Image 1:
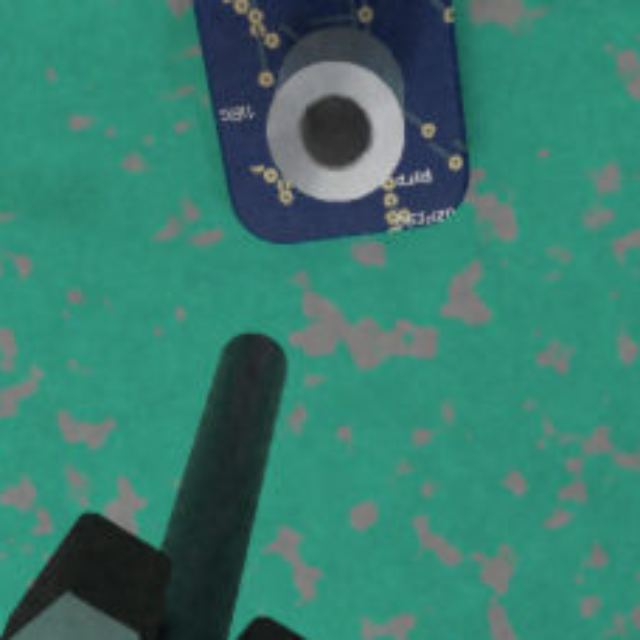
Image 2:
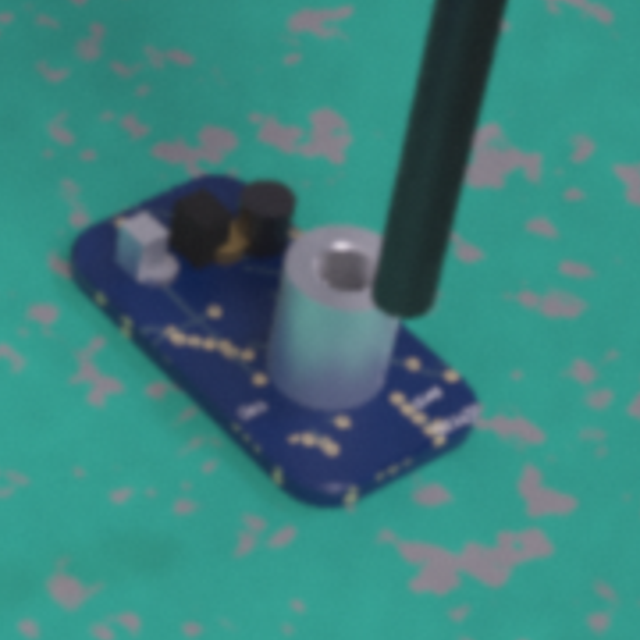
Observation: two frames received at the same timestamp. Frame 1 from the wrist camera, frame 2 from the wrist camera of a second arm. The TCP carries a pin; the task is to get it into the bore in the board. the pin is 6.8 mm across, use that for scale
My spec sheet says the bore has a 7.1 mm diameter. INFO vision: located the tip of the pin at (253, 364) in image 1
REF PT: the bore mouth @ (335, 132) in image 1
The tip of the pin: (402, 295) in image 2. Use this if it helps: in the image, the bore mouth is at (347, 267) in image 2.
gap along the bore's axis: 1.6 cm
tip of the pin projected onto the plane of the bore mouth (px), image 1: (264, 308)
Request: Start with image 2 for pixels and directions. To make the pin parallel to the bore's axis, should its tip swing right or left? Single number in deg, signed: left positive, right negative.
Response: 1
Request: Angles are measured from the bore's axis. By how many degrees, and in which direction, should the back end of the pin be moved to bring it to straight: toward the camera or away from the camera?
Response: 2°, away from the camera
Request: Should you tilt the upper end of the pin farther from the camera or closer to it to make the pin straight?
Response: farther
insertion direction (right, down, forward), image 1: [0.00, -0.54, 0.84]
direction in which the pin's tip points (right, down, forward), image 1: [0.03, -0.56, 0.83]
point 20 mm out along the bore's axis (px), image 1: (328, 191)
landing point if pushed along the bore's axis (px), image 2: (377, 397)
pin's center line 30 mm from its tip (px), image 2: (451, 86)
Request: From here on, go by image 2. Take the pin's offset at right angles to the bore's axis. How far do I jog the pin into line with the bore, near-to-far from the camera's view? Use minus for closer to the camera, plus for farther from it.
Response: +19 mm
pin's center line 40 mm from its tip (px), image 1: (198, 572)
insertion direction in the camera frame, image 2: [0.00, 0.65, 0.76]
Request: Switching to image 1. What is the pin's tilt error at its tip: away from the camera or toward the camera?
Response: The tip is off by 2° toward the camera.
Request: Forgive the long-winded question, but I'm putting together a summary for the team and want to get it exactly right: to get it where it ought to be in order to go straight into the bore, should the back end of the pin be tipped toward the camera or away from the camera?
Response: Toward
